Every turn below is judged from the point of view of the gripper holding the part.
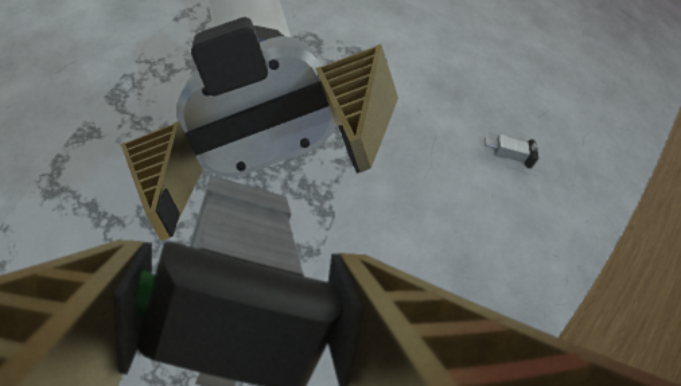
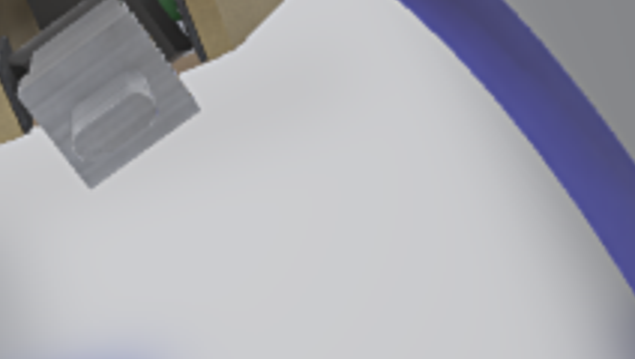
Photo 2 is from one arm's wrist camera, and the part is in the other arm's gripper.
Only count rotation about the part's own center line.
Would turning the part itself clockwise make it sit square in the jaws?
No
